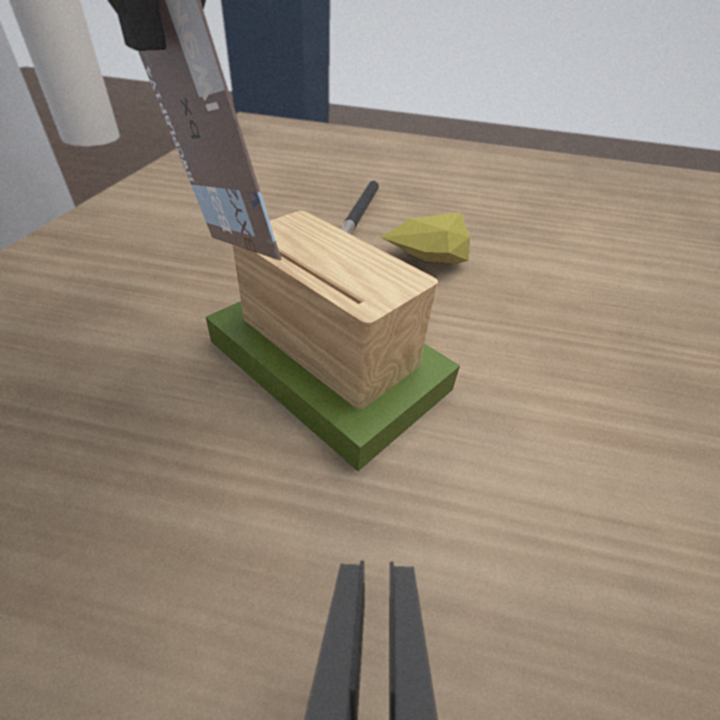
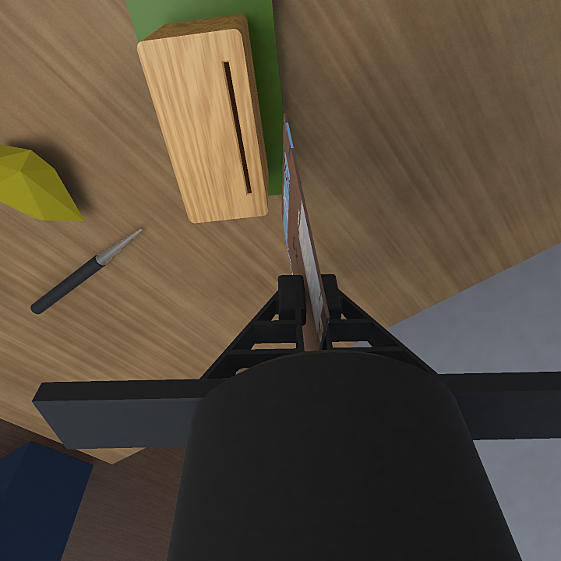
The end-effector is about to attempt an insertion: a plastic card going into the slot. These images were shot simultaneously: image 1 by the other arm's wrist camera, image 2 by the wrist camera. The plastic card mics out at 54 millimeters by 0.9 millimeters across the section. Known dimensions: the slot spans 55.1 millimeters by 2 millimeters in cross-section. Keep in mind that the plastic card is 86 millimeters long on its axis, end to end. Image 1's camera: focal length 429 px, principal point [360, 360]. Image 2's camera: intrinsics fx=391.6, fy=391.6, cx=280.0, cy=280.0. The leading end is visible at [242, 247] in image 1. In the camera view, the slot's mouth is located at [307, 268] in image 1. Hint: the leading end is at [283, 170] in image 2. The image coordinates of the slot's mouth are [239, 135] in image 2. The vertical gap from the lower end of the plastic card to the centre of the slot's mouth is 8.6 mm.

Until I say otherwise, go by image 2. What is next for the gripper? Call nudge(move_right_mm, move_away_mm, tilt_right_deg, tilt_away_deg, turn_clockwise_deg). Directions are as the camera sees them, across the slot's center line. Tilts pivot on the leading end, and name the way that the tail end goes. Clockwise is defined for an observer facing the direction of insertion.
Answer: nudge(-19.4, -10.5, -7, -16, -6)
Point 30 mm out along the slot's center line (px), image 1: [304, 186]
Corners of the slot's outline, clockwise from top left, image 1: [260, 242], [264, 240], [361, 300], [357, 302]
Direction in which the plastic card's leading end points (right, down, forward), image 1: [0.20, 0.81, 0.55]
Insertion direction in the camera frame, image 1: [-0.06, 0.73, 0.68]
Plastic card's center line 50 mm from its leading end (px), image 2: [300, 265]
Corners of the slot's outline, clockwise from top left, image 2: [223, 64], [228, 63], [251, 193], [247, 193]
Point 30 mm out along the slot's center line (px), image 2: [234, 165]
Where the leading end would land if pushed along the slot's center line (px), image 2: [283, 162]
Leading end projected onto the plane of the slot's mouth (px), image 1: [245, 269]

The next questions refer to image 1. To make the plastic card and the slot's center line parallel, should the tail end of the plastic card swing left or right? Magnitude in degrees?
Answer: Right, 12.9°
